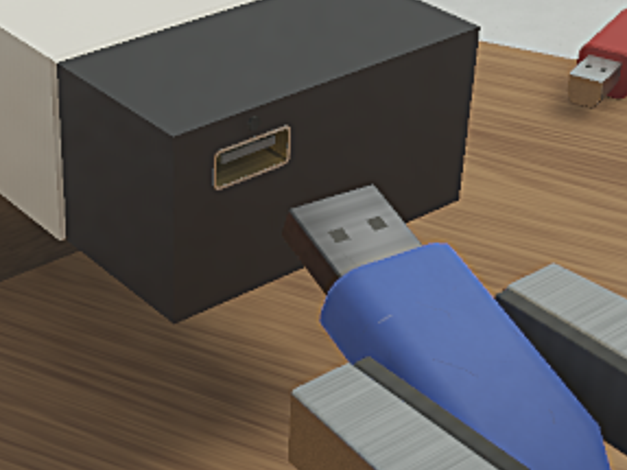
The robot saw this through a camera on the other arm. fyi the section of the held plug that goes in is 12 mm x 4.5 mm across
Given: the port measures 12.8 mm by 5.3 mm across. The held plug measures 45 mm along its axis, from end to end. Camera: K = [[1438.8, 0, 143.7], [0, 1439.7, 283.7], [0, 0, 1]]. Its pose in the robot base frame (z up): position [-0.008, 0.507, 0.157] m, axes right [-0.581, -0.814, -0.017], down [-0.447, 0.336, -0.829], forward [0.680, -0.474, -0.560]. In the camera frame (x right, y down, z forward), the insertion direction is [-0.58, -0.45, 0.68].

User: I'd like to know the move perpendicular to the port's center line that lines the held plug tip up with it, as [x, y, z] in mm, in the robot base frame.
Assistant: [0.0, -13.3, -10.8]
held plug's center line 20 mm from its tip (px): (424, 333)
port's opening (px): (252, 157)
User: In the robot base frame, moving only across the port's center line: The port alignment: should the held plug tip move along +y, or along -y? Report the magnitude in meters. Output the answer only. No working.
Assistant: 0.0133 m -y
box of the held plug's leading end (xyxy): [279, 182, 373, 234]
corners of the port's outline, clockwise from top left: (216, 154), (288, 127), (287, 160), (215, 188)
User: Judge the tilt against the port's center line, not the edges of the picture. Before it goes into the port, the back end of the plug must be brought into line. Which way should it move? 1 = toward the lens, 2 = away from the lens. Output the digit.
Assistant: 1
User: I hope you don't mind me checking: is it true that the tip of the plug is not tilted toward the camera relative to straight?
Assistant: No
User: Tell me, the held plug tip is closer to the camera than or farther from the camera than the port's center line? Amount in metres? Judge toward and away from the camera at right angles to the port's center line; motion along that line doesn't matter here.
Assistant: 0.0171 m closer
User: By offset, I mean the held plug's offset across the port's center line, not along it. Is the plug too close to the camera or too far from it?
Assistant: Too close
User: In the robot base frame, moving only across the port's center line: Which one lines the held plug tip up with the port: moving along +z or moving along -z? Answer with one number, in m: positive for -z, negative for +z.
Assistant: 0.0108
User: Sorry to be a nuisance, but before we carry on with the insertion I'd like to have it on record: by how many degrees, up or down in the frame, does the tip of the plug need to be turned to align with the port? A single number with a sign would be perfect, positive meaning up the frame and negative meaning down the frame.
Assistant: -18°
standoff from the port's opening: 0.0296 m
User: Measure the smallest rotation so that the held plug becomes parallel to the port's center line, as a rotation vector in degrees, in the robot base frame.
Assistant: [0, 18, 7]
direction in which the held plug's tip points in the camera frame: [-0.46, -0.71, 0.53]
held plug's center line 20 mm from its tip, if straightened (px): (451, 285)
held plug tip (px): (326, 208)
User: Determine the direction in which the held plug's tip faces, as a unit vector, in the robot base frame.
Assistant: [0.95, -0.11, 0.30]
